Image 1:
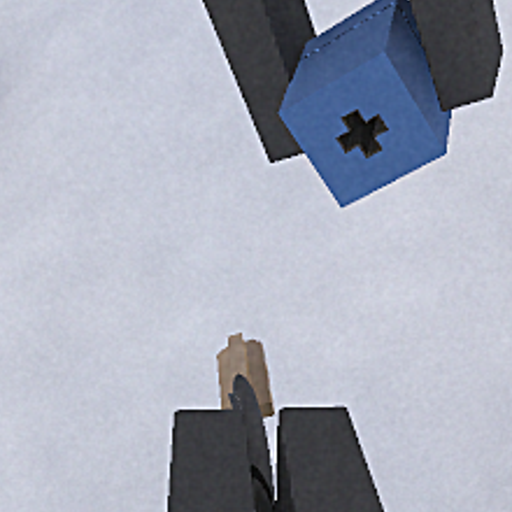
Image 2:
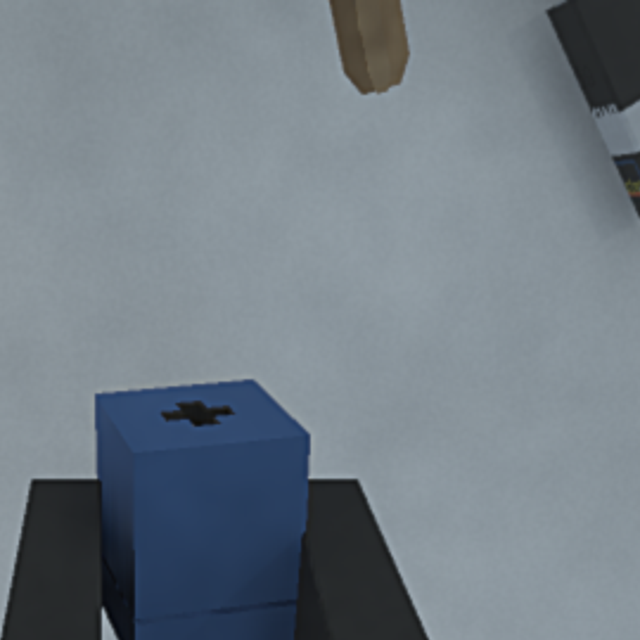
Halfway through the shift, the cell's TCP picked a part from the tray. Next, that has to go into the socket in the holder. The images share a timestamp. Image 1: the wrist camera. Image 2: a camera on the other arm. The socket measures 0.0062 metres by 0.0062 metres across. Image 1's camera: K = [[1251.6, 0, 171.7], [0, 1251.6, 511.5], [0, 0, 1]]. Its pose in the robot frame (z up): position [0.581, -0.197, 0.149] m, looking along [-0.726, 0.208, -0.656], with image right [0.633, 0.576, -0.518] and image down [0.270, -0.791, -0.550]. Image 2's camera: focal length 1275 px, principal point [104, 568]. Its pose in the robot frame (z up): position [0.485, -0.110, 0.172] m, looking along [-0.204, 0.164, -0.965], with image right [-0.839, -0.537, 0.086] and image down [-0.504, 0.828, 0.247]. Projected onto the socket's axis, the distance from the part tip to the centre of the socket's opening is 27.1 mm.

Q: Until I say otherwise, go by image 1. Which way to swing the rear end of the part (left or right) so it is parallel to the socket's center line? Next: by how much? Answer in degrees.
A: left, 11 degrees

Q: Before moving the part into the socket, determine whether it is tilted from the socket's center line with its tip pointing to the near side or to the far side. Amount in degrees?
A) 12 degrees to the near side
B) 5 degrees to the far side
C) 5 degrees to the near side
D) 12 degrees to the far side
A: D

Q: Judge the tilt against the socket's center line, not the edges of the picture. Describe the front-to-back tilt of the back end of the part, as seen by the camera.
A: Leaning toward the camera

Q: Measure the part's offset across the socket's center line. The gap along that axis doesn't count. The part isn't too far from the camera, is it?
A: Yes, it is.

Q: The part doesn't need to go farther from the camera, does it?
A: No, it doesn't.

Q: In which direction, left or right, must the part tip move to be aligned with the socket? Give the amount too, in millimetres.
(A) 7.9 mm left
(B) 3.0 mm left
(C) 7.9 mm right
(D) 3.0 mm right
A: C

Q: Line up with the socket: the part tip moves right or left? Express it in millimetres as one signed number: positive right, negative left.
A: 7.9

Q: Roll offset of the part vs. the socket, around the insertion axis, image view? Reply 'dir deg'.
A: cw 18

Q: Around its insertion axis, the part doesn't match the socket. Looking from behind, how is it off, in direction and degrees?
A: Clockwise by 18°
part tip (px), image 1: [239, 346]
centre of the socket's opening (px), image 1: [361, 133]
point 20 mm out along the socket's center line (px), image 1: [344, 207]
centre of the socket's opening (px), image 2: [197, 413]
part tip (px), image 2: [380, 88]
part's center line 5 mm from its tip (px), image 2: [370, 33]
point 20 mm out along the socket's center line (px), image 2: [200, 195]
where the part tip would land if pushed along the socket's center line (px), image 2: [360, 371]
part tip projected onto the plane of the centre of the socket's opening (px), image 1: [273, 240]

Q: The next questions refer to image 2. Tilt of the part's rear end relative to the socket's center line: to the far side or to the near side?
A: near side

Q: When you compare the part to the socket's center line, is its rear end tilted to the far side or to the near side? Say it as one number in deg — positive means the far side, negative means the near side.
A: -6
